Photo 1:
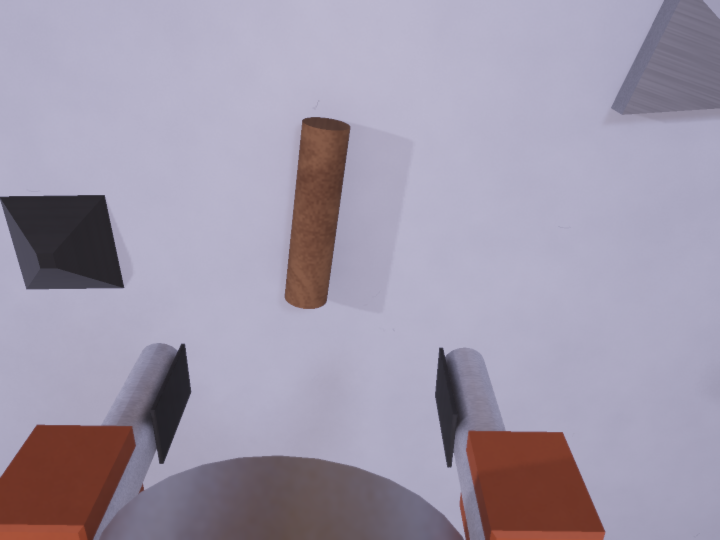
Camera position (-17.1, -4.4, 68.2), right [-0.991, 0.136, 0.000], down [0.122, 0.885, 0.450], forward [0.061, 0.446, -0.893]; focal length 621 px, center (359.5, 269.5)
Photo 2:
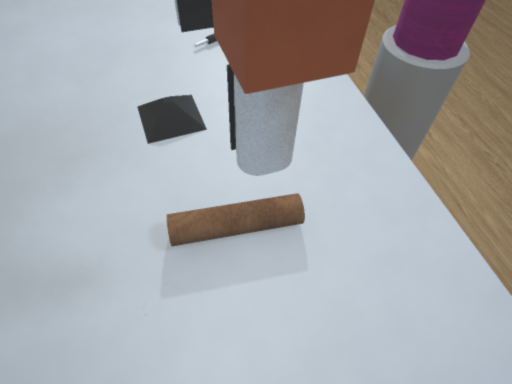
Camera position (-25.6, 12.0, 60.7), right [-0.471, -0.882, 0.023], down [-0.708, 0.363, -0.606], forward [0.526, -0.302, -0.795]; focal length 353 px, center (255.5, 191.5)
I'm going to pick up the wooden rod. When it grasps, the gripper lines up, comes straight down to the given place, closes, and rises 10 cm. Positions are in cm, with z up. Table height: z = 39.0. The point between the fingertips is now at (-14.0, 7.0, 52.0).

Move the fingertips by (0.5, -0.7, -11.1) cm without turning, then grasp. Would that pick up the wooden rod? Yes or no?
No

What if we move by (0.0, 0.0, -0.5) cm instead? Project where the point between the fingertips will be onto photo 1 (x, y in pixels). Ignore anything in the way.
(313, 361)

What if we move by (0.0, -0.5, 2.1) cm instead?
(305, 399)

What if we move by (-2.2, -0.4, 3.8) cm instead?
(382, 434)

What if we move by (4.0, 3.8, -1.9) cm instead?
(228, 433)

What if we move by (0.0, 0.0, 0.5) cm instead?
(311, 380)

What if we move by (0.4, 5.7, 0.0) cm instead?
(329, 500)

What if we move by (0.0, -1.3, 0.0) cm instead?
(305, 334)
